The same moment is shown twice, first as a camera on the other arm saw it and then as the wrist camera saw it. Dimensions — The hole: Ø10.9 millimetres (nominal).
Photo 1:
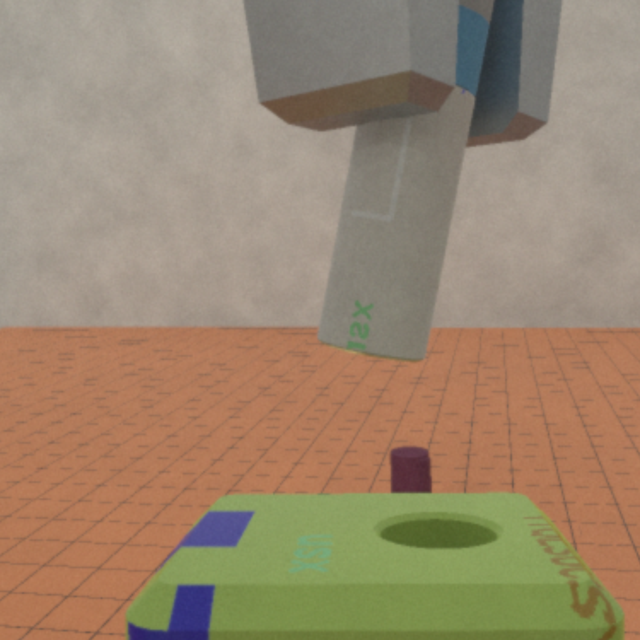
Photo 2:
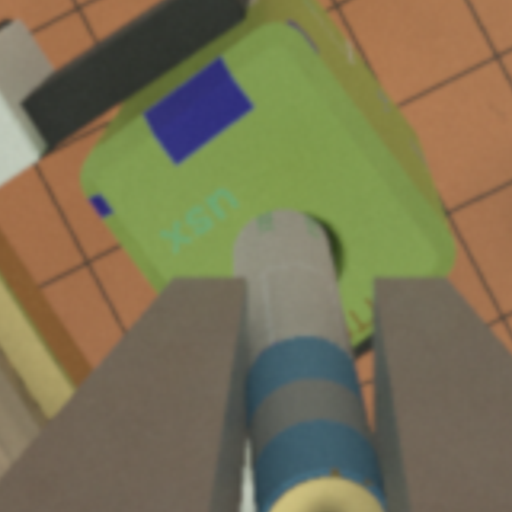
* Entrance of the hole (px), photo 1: (438, 529)
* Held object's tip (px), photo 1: (370, 351)
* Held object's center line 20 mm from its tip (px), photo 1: (409, 143)
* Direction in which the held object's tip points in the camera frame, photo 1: [-0.18, 0.98, 0.06]
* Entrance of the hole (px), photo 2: (299, 260)
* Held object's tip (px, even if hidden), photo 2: (280, 253)
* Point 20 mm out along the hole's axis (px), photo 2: (298, 322)
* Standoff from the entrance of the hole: 16.5 mm
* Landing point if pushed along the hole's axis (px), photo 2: (283, 209)
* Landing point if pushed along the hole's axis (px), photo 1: (372, 522)
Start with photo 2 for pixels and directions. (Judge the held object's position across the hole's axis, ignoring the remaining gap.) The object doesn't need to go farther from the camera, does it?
Yes, it does.
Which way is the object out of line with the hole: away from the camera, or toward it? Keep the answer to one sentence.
It is out of line toward the camera.
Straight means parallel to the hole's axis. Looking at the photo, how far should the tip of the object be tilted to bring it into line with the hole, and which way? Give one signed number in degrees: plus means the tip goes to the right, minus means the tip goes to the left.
6.1°
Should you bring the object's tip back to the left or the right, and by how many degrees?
The right, 6.1°
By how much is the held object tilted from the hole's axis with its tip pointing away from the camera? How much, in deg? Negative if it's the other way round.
-9.7
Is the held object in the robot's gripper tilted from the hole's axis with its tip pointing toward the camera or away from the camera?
Toward
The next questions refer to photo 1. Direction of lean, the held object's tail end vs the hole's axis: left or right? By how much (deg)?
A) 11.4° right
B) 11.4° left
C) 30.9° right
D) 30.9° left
A
